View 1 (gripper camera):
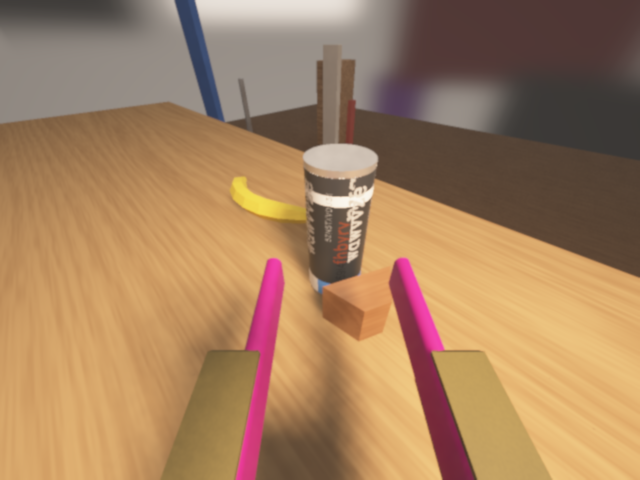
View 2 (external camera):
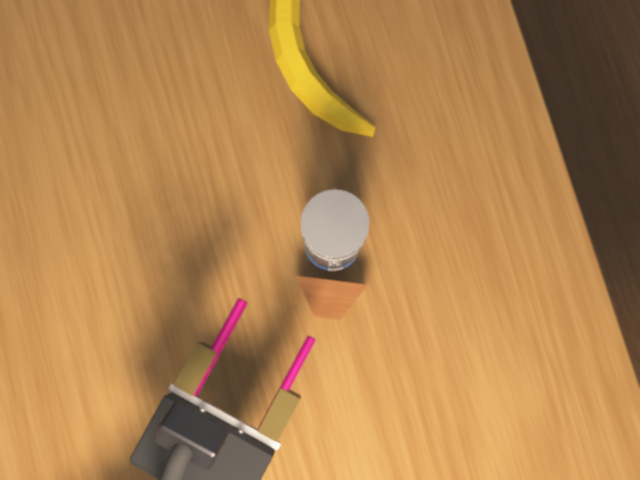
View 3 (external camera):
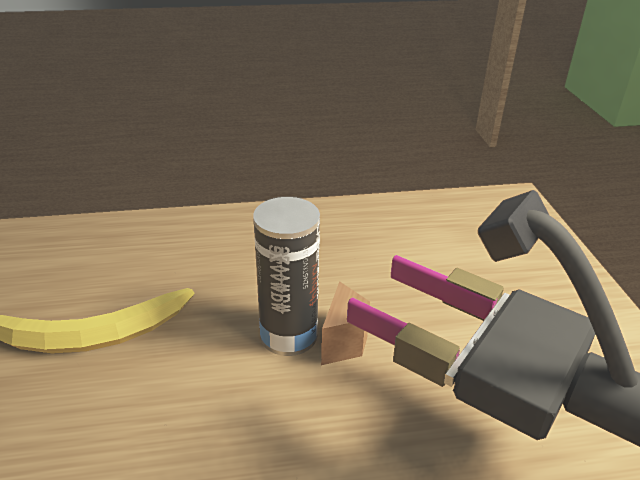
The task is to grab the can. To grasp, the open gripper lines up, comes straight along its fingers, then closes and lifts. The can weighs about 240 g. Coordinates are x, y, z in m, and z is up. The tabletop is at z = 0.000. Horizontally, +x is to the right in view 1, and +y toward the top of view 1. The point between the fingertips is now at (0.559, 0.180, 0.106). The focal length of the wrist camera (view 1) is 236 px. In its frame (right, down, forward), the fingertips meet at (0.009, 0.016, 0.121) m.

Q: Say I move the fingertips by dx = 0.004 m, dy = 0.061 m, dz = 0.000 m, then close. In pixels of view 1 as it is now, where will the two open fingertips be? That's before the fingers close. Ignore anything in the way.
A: (299, 208) and (376, 208)

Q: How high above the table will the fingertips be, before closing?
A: 0.106 m

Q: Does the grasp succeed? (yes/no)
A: no
